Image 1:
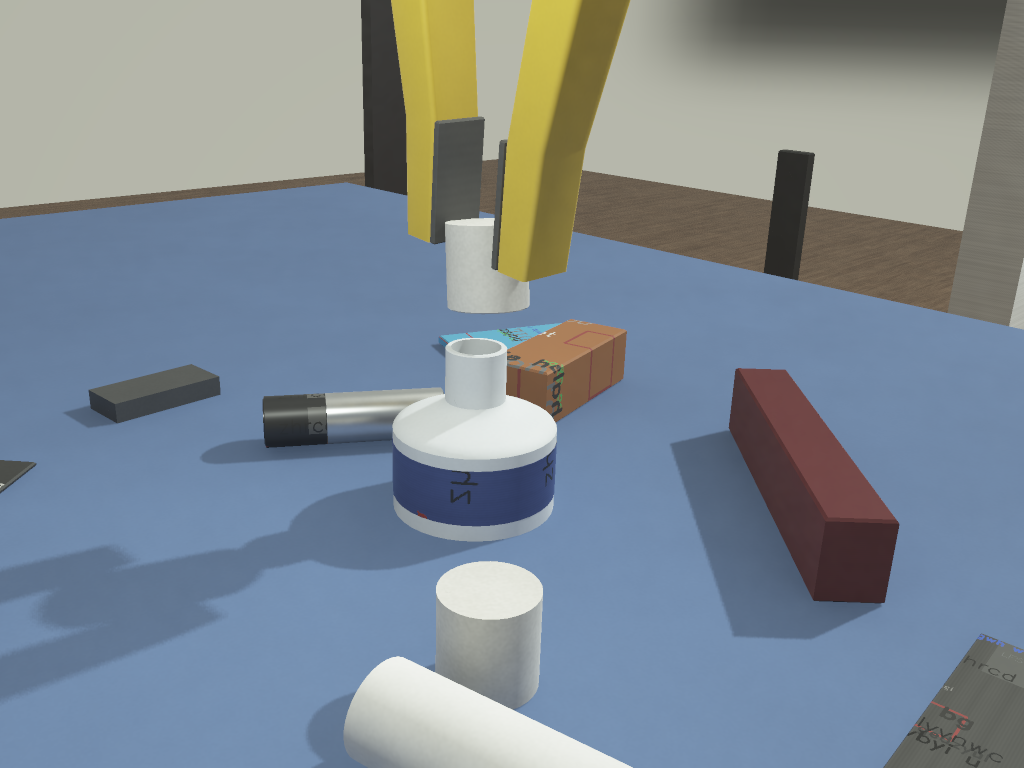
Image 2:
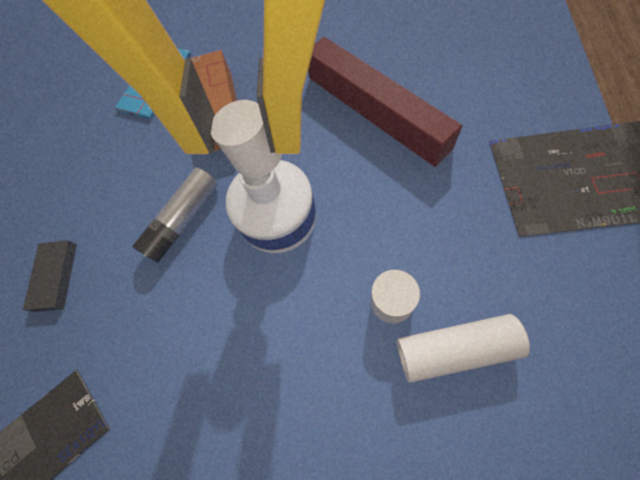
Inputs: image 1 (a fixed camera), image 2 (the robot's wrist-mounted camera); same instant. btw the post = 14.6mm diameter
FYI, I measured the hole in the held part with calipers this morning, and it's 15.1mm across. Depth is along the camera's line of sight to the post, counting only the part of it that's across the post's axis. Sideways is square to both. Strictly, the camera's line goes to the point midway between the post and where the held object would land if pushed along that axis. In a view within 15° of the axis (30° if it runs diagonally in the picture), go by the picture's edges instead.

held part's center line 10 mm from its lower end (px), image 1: (487, 263)
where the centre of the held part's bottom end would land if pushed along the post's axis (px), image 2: (264, 172)
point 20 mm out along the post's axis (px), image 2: (241, 143)
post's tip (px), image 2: (256, 173)
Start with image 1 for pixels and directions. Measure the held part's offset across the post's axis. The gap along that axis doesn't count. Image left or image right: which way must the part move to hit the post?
Image left
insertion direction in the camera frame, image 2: [0.10, 0.36, 0.93]
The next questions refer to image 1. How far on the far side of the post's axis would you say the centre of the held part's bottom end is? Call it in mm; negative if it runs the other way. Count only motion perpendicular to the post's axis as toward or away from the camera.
-2
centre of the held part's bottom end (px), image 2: (258, 157)
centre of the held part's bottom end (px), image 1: (488, 306)
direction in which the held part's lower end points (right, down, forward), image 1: [0.01, 0.97, 0.25]
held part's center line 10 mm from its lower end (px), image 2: (247, 140)
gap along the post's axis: 10 mm
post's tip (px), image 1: (476, 346)
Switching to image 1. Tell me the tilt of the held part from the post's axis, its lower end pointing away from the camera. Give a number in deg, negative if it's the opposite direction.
-6
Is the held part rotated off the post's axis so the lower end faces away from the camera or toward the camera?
toward
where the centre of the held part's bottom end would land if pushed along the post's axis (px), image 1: (487, 350)
